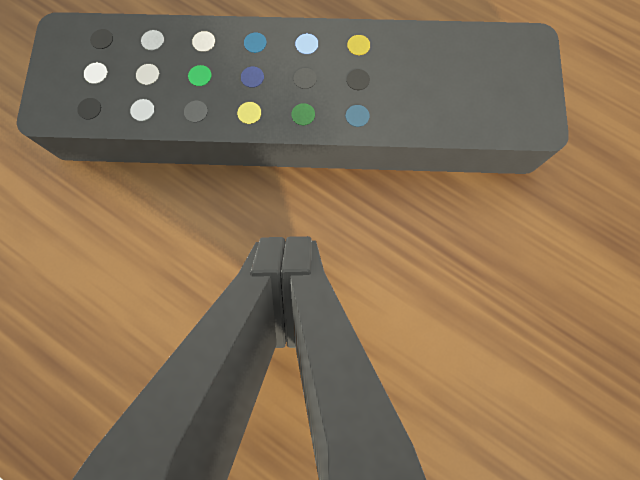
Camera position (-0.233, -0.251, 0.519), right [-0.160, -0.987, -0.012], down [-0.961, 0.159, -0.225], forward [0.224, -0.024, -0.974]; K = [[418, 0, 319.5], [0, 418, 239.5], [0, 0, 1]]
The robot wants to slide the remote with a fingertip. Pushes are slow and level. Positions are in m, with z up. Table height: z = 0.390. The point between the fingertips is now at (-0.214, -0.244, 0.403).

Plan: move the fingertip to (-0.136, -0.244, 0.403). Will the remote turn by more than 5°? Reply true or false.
true

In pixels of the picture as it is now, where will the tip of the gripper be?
(255, 35)

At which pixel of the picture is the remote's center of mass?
(294, 94)
